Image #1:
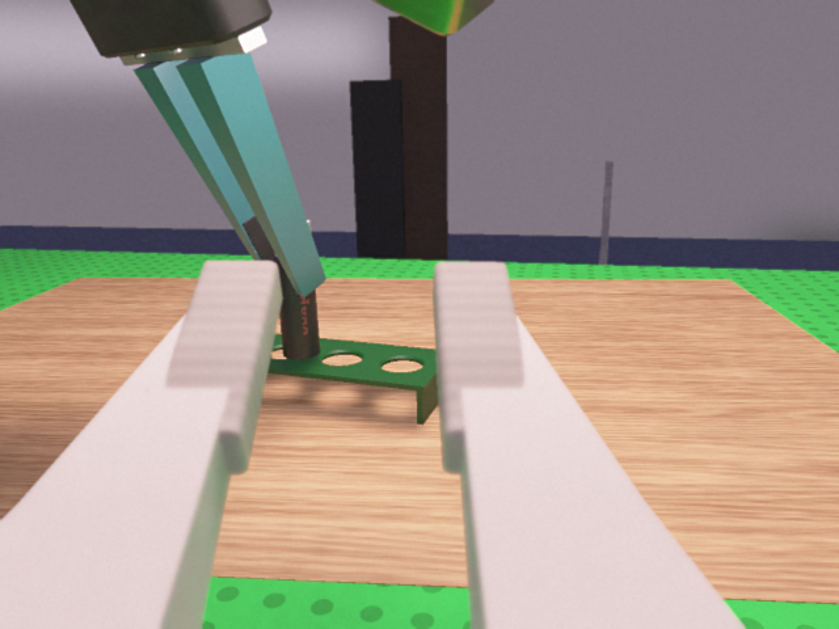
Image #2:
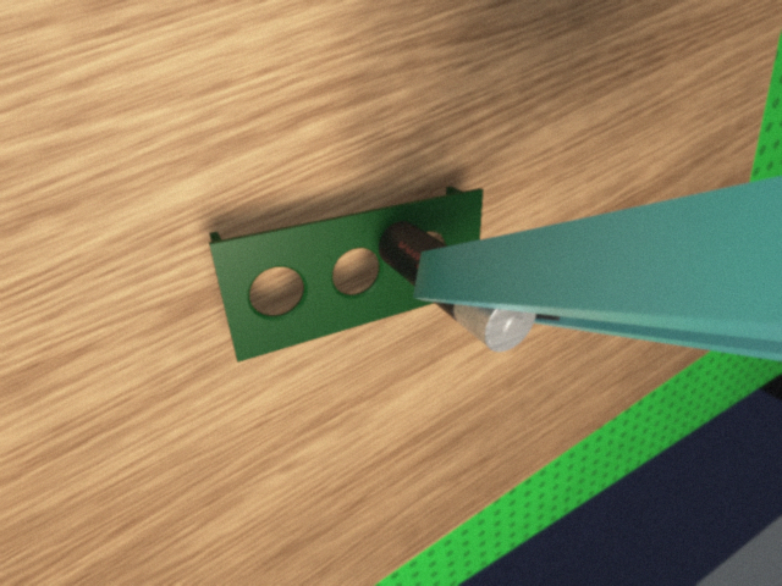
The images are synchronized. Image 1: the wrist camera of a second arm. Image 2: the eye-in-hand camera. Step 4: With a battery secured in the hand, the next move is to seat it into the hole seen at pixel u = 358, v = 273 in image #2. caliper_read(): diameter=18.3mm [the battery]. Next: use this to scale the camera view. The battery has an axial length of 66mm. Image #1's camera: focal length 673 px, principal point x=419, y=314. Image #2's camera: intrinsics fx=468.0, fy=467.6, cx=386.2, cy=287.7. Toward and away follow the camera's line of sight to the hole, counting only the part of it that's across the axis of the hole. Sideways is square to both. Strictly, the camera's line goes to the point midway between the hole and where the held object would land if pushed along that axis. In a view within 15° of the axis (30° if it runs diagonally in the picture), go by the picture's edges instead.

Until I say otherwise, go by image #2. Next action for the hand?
Shift the battery 19.4 mm toward the bottom of the picture and 2.8 mm toward the viewer. Then slide it straight in.
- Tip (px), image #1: x=302, y=354
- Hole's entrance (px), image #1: x=342, y=357
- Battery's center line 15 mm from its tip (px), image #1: x=299, y=324
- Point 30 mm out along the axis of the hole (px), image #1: x=338, y=299
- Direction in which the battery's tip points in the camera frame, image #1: [0.03, 0.96, 0.27]
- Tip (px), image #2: x=398, y=243
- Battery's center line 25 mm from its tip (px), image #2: x=434, y=268
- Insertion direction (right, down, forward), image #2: [-0.45, -0.42, 0.79]
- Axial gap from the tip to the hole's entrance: 3.8 mm
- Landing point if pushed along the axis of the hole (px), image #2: x=394, y=239
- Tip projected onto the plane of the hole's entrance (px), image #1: x=302, y=361
